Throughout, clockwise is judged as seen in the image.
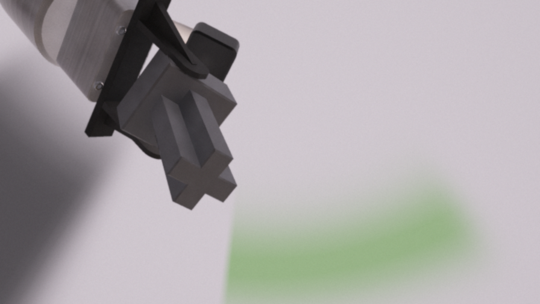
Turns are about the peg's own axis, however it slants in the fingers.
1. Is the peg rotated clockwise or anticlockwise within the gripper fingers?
Clockwise
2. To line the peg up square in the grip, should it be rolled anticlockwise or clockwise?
Anticlockwise
